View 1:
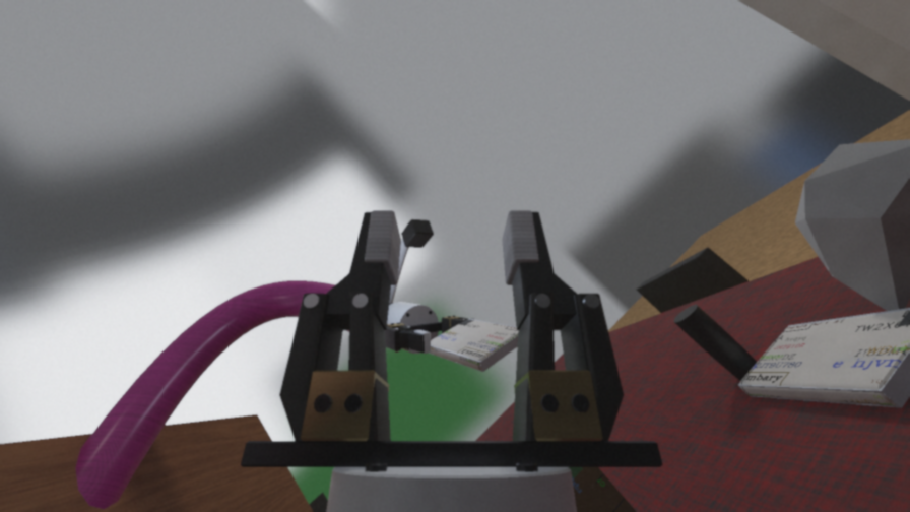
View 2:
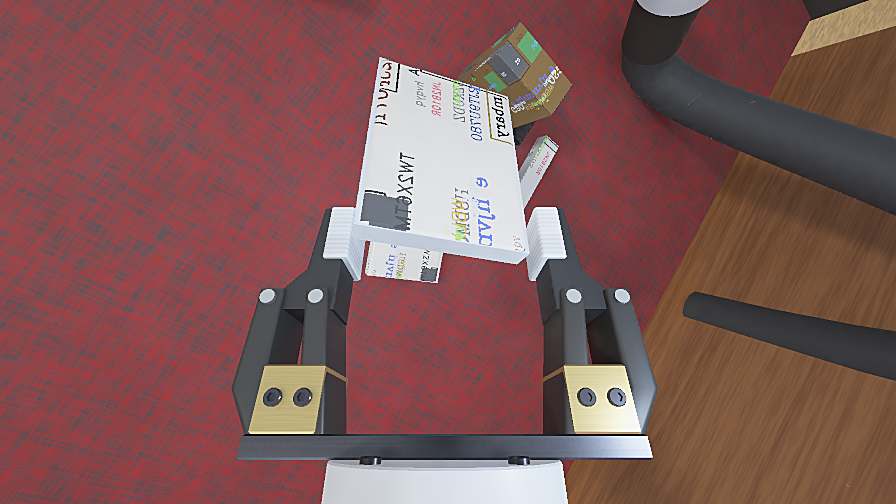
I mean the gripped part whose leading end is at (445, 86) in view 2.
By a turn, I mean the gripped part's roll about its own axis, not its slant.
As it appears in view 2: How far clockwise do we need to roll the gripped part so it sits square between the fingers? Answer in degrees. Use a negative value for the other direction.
-18.7
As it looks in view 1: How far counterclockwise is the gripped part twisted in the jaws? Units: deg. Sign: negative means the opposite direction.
18.7
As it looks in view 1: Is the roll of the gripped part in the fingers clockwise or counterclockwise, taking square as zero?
counterclockwise
